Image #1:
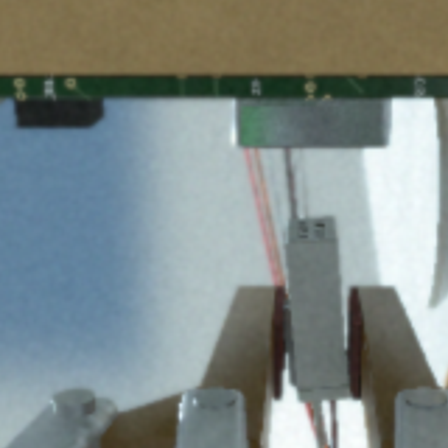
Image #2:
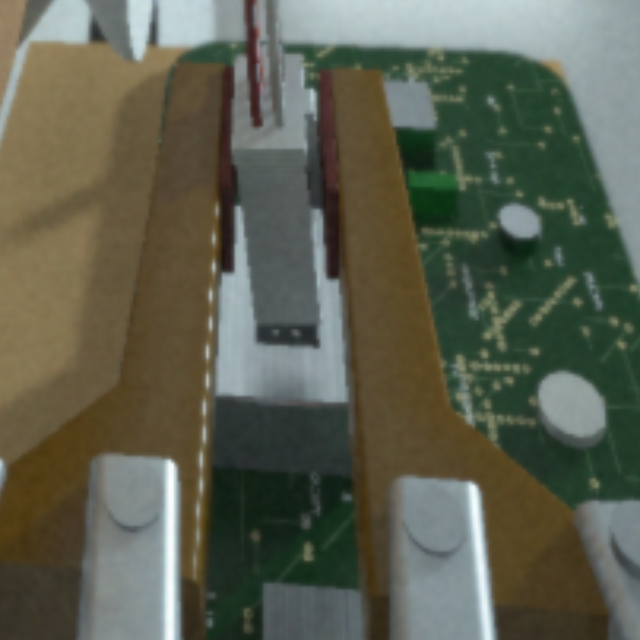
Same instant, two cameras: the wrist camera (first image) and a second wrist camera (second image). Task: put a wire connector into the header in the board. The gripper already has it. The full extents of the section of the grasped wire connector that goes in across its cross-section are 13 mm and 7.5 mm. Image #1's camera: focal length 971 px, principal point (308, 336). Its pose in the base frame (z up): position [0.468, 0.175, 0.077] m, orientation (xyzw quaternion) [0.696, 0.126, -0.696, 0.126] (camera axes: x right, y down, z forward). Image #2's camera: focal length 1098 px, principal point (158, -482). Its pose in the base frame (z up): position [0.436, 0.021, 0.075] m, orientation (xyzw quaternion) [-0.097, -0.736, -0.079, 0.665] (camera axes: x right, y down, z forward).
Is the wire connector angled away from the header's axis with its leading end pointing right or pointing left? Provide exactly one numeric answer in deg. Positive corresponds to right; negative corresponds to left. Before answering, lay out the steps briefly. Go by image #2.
Leading end at (287, 275)
20 mm back along its center line: (271, 131)
If it were straight, that would be at (285, 135)
The difference has a component of 13.9 px left
At about 8.8 px/mm, that's 13.9 / 8.8 = 1.6 mm
Its back end leans asin(1.6 / 20) = 5° that way, so its leading end points right
Answer: +5
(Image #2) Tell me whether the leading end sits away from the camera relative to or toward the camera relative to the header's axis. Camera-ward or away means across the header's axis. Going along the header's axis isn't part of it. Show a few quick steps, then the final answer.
Image #2: leading end at (287, 275), header at (286, 295)
Image #1: leading end at (311, 228), header at (311, 133)
Let g be the gap along the axis, d the offset away from image #2's camera, and s the offset to the right in image #2
s ≈ 0.2 mm
In image #2 it looks 1.9 mm out along the axis: 0.65 g + 0.76 d = 1.9
In image #1 it looks 13.5 mm out along the axis: 0.99 g - 0.15 d = 13.5
Solving: g = 12.4 mm, d = -8.1 mm
Answer: Toward
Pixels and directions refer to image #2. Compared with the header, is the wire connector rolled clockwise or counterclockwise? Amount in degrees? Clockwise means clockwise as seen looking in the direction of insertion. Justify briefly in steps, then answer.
Across its leading end, its midline runs from (255, 275) to (319, 275)
Matched to the header, that would run from (255, 275) to (319, 275)
So it's rolled about 0°
Answer: 0 degrees
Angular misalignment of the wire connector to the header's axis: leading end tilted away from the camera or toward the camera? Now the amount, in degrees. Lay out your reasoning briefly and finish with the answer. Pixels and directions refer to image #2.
If it were straight, the wire connector would be seen about 41° from end-on
It's seen about 43° from end-on
Its back end leans 43 - 41 = 2° away from the camera, so its leading end points toward the camera
Answer: 2 degrees toward
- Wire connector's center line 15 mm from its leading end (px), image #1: (318, 324)
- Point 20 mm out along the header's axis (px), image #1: (311, 263)
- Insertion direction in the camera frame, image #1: [0.00, -0.94, -0.35]
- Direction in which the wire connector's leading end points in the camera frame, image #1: [-0.08, -0.92, -0.37]
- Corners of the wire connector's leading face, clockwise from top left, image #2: (256, 229), (316, 228), (321, 326), (254, 326)
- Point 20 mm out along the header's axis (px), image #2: (284, 166)
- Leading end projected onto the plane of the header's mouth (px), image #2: (288, 357)
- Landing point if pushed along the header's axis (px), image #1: (311, 142)
